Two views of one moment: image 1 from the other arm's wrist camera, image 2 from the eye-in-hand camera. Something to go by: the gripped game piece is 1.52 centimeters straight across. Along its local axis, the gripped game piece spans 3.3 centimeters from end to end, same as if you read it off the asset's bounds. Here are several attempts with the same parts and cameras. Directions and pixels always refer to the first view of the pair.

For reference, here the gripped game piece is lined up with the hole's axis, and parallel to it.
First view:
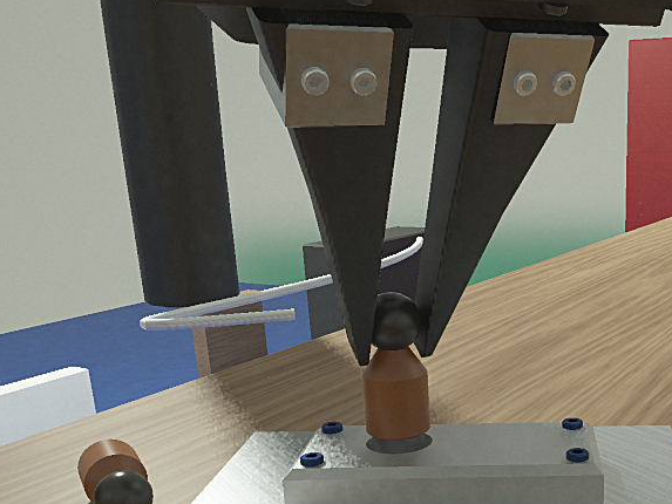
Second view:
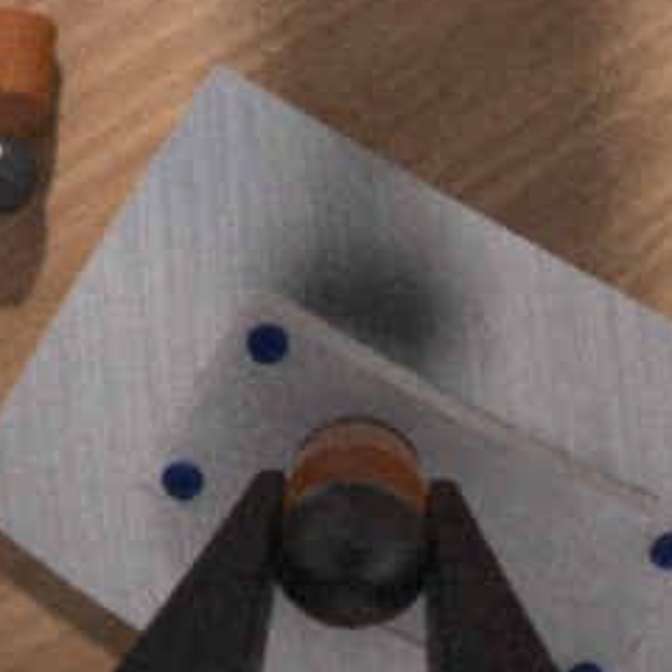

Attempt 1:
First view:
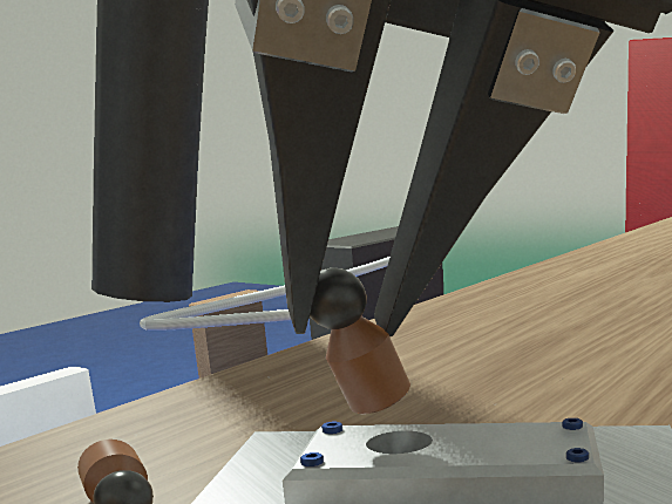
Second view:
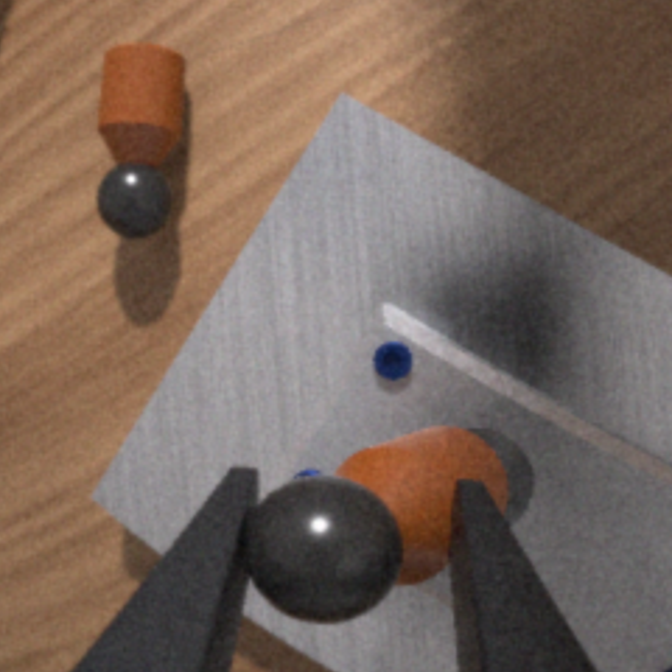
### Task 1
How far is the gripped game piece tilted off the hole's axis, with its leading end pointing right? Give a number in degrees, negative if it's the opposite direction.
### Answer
19
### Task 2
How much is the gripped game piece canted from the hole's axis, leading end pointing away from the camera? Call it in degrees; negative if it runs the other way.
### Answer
8

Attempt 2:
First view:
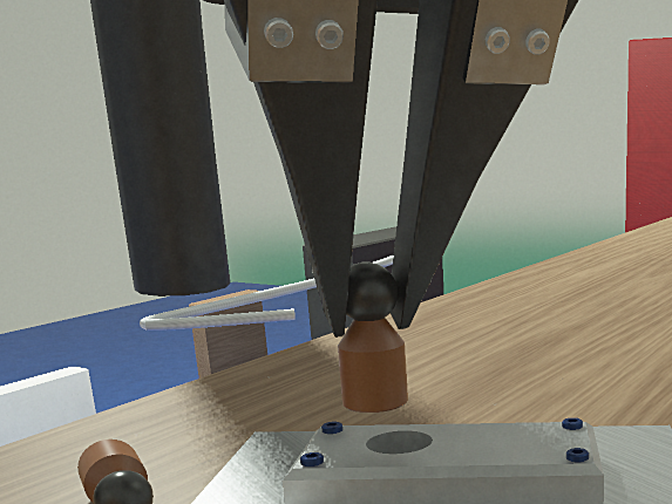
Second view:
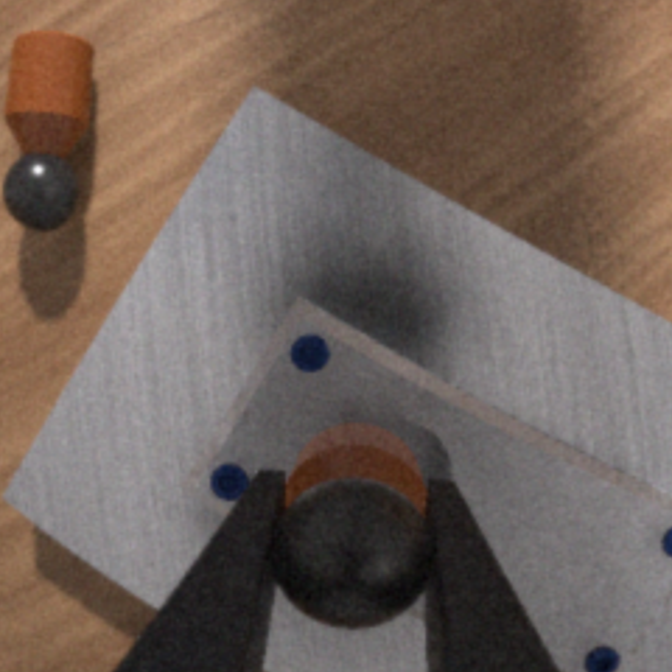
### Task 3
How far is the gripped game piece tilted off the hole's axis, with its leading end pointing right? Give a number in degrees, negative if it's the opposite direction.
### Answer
0
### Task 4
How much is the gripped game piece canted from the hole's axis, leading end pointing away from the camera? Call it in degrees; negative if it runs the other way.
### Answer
0

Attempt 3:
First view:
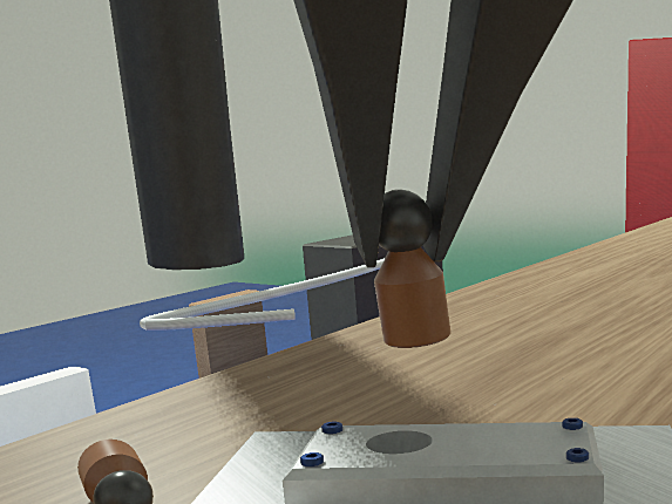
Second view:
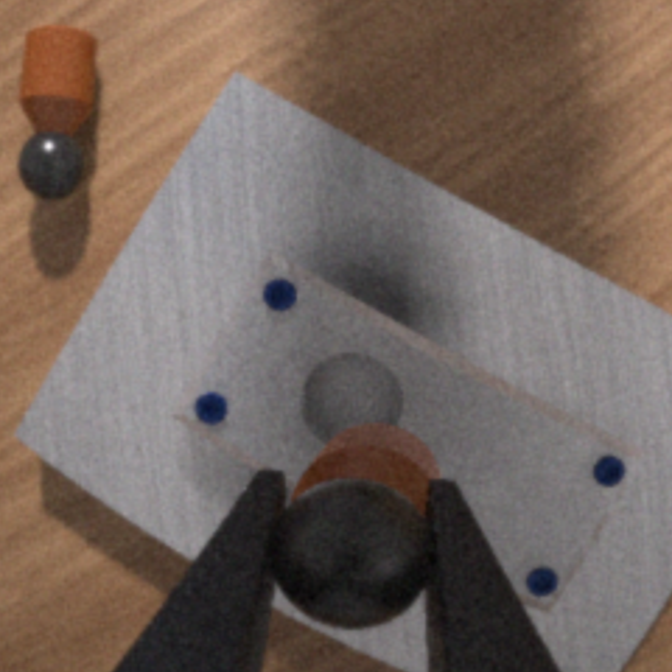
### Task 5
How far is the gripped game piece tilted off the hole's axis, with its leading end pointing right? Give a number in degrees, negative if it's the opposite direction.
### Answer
5
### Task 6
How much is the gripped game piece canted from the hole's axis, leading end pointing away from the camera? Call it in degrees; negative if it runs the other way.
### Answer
2

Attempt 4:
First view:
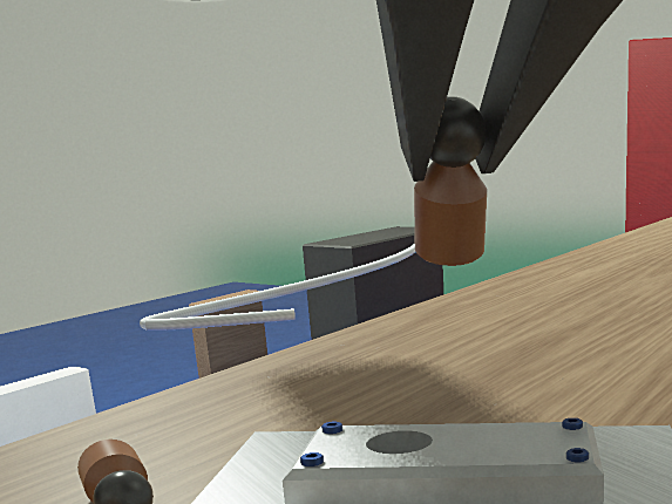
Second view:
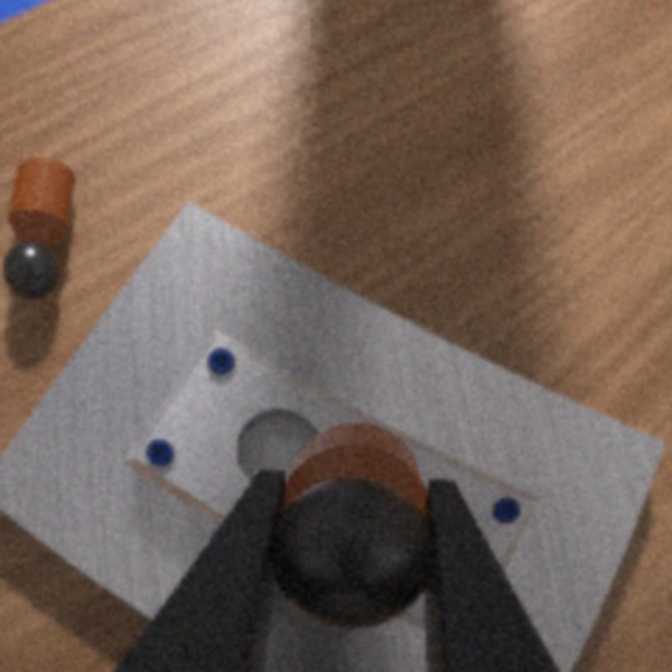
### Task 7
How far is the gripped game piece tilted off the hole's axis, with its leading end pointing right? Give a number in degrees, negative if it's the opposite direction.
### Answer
-3
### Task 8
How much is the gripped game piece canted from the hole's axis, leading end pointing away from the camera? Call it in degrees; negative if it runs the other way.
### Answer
20

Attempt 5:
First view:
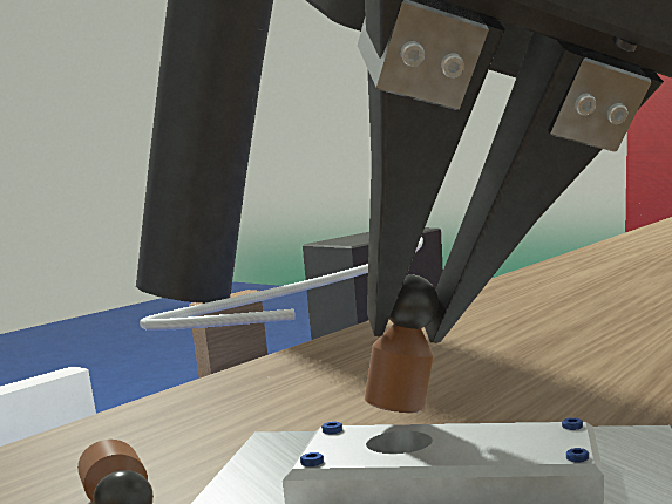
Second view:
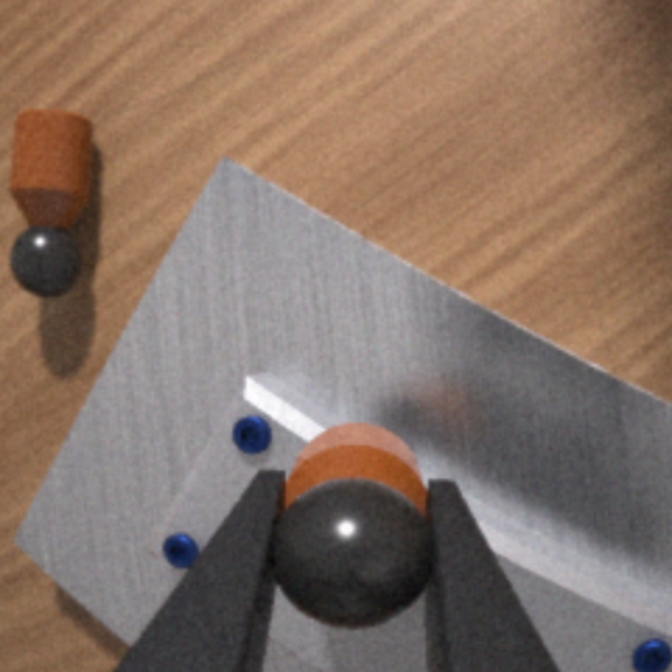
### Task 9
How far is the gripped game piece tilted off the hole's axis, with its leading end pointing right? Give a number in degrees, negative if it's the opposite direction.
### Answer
-13
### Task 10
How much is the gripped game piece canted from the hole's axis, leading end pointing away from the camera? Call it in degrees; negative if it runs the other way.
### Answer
-5
